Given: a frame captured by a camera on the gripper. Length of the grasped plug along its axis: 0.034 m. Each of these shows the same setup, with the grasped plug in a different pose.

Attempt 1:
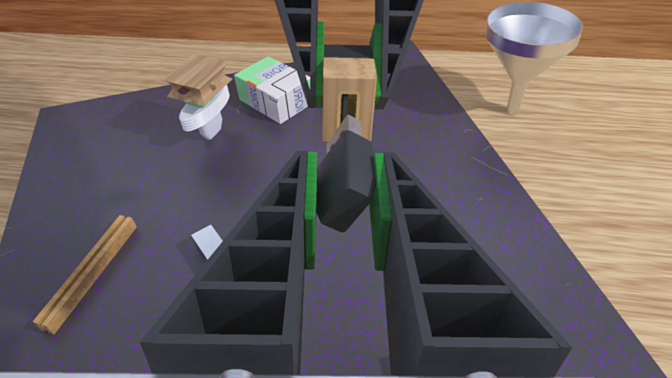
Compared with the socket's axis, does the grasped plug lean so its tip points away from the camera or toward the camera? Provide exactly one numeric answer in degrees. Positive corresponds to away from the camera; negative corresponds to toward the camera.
0.3

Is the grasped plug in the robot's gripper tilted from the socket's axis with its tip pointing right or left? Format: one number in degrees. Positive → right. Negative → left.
0.3

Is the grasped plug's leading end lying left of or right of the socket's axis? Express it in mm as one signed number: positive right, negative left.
-1.8

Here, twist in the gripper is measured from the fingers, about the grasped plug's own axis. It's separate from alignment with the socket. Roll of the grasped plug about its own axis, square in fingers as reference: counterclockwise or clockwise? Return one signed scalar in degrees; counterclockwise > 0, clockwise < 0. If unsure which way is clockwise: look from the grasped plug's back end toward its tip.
-29.5
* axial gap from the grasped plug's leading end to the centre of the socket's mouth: 11.0 mm

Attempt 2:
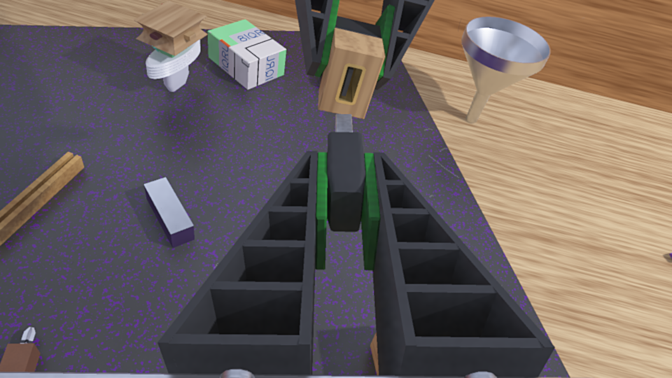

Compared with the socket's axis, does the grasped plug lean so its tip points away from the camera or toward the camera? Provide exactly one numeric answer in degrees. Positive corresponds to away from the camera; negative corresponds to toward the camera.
0.6

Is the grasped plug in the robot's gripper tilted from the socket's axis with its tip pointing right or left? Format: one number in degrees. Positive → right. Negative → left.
-0.5

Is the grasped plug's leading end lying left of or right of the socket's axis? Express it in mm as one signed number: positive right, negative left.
-2.7

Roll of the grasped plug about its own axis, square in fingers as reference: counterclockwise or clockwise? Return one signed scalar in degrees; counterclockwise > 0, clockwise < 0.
0.0
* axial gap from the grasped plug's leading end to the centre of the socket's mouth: 20.0 mm

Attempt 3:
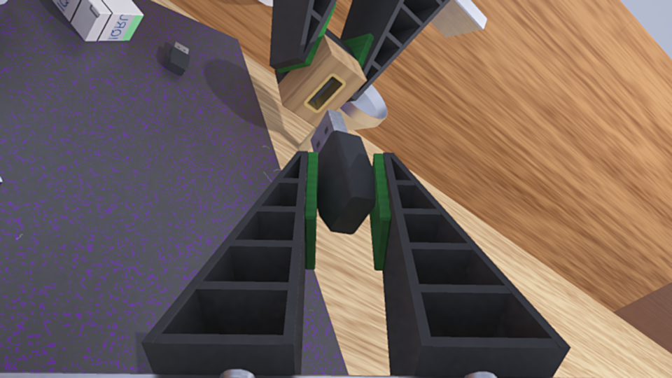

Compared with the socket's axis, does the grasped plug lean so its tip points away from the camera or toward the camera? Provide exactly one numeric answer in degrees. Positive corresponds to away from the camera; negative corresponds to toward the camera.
-4.4

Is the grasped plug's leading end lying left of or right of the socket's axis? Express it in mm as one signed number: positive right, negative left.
-3.0

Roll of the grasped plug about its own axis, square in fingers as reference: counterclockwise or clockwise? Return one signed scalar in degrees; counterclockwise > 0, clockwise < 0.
-25.1
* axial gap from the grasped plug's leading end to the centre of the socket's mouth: 18.8 mm

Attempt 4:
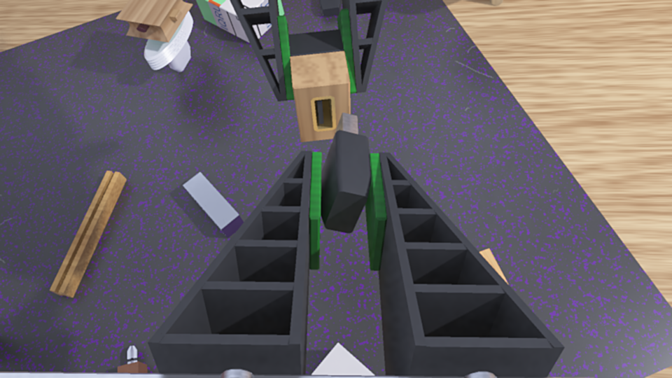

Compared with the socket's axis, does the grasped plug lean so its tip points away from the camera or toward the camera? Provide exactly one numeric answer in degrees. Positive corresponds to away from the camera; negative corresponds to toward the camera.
13.8

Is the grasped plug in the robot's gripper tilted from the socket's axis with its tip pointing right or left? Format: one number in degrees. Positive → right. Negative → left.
4.8

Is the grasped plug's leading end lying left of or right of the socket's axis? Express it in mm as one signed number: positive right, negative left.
5.0

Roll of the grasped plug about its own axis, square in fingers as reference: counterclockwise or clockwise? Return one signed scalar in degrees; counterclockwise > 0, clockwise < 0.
-14.6
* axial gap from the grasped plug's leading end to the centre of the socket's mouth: 5.2 mm

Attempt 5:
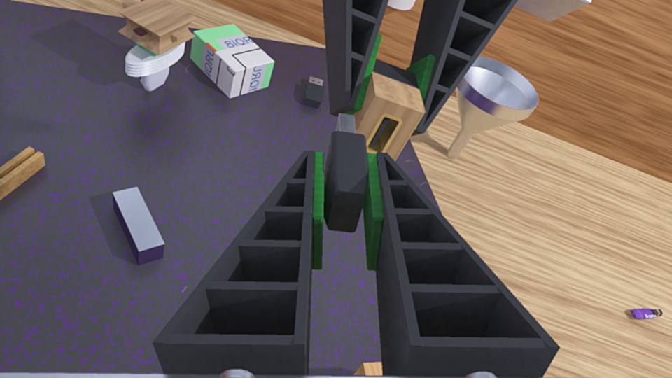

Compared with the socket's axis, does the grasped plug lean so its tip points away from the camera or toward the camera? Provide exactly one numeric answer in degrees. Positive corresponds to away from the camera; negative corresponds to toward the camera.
0.0

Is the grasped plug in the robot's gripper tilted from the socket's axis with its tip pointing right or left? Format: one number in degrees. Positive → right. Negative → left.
0.0

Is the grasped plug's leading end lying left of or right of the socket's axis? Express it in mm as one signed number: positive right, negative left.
-11.4

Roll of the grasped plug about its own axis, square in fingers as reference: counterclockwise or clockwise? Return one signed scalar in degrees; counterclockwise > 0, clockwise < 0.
-8.1
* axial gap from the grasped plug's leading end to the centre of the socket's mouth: 0.1 mm

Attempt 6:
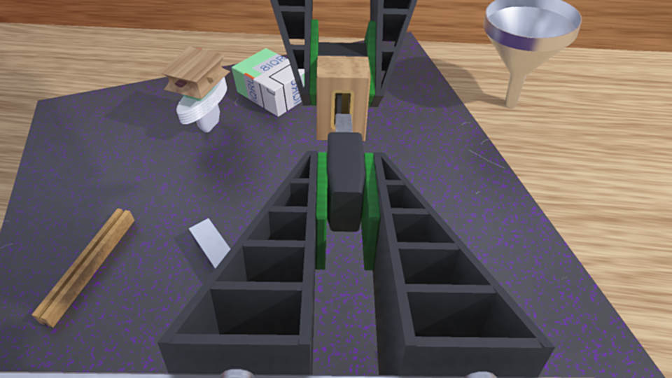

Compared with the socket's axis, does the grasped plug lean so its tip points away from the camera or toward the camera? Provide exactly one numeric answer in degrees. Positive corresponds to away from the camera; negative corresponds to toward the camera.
0.0

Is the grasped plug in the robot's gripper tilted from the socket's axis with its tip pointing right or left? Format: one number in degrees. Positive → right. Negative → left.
0.0

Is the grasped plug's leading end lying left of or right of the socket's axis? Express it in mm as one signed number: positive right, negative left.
0.0

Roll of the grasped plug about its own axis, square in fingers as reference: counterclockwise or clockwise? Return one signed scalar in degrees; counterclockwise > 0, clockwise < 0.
0.0
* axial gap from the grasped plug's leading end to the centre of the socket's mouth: 11.2 mm
